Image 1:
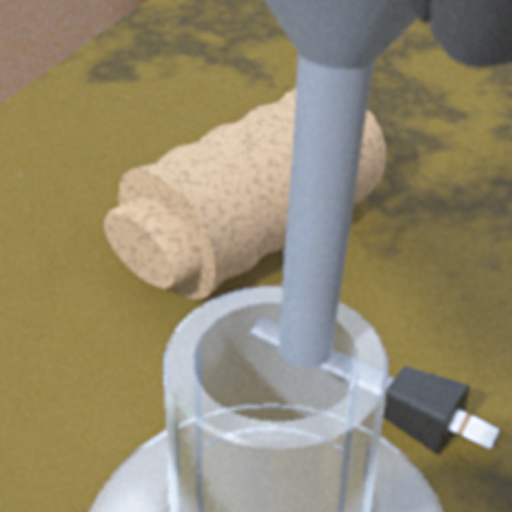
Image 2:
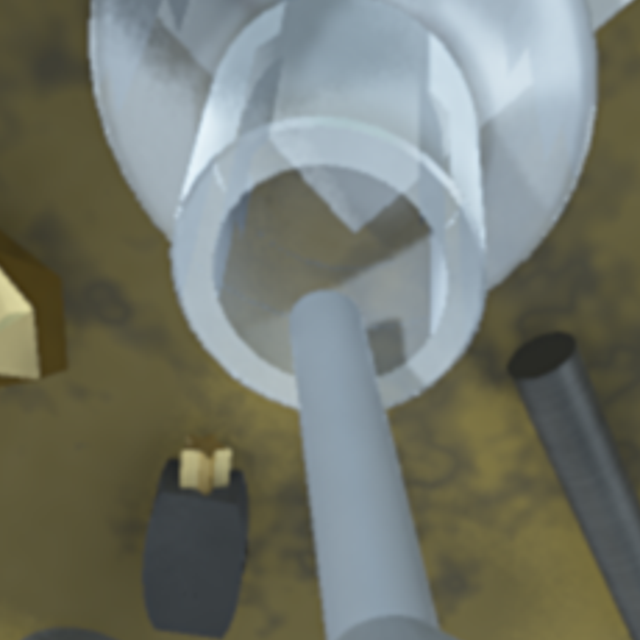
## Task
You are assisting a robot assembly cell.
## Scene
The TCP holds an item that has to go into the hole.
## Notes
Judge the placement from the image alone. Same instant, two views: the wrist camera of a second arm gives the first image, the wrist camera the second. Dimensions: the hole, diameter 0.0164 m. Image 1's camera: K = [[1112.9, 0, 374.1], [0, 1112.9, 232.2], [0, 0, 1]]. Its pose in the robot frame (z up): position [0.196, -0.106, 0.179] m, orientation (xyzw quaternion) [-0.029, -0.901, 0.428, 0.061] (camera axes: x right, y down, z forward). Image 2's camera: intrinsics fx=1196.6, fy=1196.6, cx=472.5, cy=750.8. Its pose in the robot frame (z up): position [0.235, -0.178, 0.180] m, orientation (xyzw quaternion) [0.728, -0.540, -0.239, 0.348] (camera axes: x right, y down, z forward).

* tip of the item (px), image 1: [305, 351]
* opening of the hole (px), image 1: [277, 358]
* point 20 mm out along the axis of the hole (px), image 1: [284, 197]
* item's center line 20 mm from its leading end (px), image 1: [324, 169]
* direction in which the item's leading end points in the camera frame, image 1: [-0.12, 0.87, 0.47]
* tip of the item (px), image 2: [325, 322]
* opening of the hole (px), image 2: [330, 282]
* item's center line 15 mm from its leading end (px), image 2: [351, 465]
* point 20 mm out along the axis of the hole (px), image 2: [314, 454]
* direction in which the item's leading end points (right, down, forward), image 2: [-0.18, -0.82, 0.55]
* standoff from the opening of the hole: 0.6 mm
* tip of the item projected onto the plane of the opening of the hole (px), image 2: [326, 317]
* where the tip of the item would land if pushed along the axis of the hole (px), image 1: [304, 356]
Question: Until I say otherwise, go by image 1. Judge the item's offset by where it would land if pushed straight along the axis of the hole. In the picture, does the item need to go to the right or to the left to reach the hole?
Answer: It needs to go to the left.
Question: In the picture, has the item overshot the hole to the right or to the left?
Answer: It has overshot to the right.
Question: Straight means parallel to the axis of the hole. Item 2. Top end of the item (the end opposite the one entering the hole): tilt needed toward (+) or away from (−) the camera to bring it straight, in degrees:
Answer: 10°
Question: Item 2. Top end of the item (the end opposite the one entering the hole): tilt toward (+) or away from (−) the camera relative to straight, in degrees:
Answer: -10°
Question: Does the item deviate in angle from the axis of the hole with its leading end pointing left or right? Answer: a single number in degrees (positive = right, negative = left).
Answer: -2
